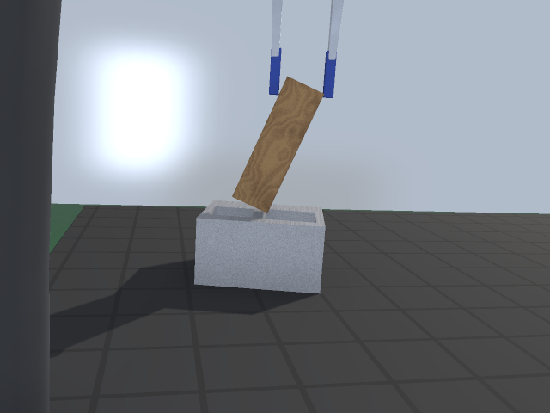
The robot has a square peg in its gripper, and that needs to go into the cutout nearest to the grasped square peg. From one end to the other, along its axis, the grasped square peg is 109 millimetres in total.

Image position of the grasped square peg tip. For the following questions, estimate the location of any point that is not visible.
(250, 201)

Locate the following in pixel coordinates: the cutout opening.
(232, 211)

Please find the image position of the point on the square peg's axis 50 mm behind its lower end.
(275, 149)

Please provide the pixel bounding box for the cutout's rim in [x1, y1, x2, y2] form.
[206, 206, 255, 217]

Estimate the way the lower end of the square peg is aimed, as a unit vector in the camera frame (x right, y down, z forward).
[-0.42, 0.89, 0.18]

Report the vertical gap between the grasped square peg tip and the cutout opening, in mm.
10.3 mm

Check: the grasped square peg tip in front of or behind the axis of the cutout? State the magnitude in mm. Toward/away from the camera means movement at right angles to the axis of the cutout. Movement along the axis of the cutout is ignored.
Unclear from this view: probably between 15.0 mm in front and 4.0 mm behind. A closer look or another angle would help.

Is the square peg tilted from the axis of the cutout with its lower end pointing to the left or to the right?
Left

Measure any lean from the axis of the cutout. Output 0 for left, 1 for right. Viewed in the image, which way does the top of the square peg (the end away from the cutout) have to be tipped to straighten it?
0

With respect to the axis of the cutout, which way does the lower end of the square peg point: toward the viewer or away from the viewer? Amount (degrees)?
Away, 2°

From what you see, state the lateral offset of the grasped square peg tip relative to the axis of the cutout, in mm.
16.1 mm
